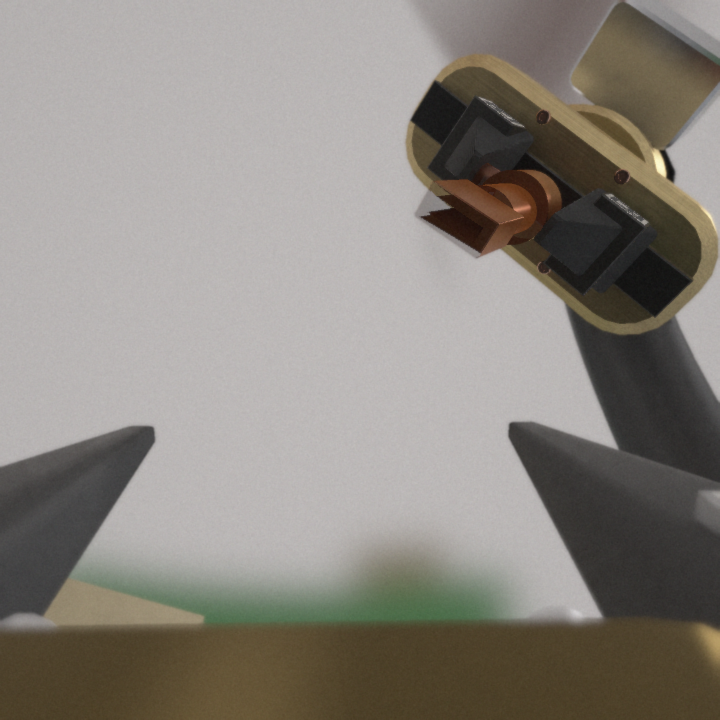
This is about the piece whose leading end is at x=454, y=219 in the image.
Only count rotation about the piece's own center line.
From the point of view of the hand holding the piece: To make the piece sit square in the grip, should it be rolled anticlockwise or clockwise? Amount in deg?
5° anticlockwise
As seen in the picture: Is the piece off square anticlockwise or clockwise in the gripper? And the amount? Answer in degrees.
5° anticlockwise
